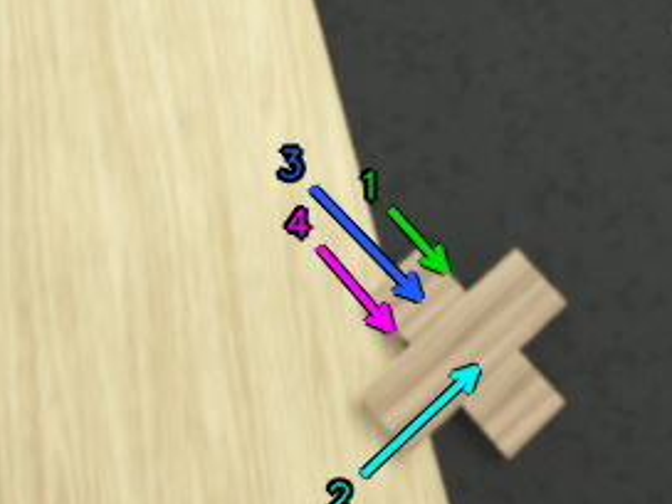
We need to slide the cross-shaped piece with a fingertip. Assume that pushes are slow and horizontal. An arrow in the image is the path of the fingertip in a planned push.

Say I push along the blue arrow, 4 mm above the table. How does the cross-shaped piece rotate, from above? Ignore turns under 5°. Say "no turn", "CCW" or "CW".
no turn
